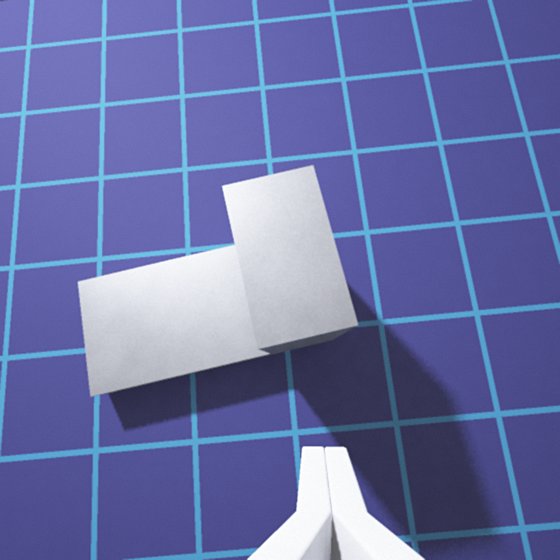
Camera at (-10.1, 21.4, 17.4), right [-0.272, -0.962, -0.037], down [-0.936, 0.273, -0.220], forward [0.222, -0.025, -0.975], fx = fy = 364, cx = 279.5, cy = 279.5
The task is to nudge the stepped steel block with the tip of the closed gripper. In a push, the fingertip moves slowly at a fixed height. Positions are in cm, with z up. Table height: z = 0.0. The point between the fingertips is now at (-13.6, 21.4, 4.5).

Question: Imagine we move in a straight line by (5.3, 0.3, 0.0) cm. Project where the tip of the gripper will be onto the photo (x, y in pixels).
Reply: (271, 316)

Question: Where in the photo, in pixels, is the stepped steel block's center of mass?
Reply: (243, 294)

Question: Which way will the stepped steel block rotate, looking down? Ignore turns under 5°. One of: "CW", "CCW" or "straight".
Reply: CCW

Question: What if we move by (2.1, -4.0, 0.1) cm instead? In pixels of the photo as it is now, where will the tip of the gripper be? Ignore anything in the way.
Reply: (418, 371)

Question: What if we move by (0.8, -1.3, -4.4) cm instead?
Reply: (339, 414)

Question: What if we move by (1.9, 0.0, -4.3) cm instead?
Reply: (304, 398)
